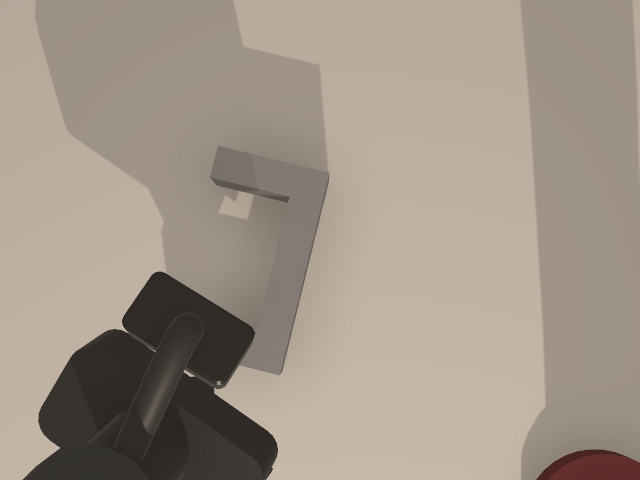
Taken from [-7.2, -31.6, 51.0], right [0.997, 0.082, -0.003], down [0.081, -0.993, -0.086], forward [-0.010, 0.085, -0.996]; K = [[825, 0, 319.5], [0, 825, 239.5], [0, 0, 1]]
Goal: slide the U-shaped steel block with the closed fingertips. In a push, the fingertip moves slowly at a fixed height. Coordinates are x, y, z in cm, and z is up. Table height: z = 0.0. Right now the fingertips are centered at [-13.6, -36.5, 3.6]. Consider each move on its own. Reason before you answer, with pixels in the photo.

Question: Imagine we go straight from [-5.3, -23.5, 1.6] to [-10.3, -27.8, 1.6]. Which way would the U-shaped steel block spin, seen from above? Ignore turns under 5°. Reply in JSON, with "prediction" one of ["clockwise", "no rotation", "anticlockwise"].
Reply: Center of mass: [265, 264]
Path: [363, 178] to [275, 243]
Looking along the push, its line passes 0.7 cm right of the center of mass.
Pushing on the right turns it counterclockwise.
Answer: {"prediction": "anticlockwise"}

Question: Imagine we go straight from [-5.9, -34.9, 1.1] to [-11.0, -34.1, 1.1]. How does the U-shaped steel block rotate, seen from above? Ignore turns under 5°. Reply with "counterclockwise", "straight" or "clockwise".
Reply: Center of mass: [265, 264]
Path: [339, 368] to [255, 347]
Looking along the push, its line passes 5.0 cm left of the center of mass.
Pushing on the left turns it clockwise.
Answer: clockwise

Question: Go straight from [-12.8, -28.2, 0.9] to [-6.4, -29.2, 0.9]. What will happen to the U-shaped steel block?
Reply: Center of mass: [265, 264]
Path: [235, 246] to [338, 271]
Looking along the push, its line passes 0.6 cm left of the center of mass.
Pushing on the left turns it clockwise.
Answer: It slides, and turns clockwise by about 15° (seen from above).
